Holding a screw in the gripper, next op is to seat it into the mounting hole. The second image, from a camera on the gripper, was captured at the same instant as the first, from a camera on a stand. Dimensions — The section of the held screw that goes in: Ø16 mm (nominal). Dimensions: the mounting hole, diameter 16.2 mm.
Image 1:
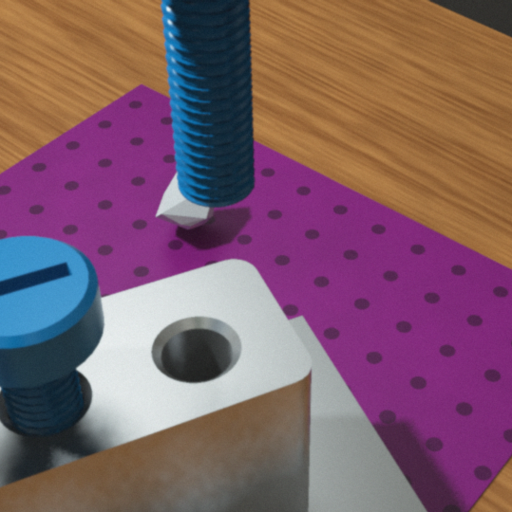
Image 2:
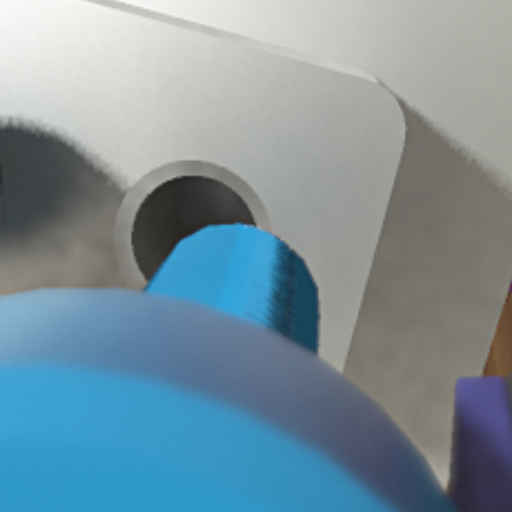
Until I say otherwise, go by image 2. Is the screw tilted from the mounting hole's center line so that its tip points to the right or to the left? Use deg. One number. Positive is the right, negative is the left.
0
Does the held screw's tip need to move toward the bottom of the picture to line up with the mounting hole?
Yes
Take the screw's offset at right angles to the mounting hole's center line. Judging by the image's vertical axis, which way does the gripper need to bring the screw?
Down
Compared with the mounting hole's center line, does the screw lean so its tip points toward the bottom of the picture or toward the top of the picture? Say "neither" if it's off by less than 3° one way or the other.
neither
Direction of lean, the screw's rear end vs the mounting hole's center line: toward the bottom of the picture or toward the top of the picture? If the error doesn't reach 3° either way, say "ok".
ok
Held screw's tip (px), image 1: [216, 184]
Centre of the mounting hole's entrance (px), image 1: [196, 348]
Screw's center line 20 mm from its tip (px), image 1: [211, 103]
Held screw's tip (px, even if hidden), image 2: [236, 307]
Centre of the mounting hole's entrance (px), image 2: [193, 243]
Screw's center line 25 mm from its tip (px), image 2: [213, 372]
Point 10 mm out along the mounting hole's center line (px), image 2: [185, 256]
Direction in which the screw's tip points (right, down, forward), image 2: [0.01, -0.39, 0.92]
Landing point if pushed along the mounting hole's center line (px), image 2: [259, 239]
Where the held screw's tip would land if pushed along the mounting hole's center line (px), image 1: [225, 330]
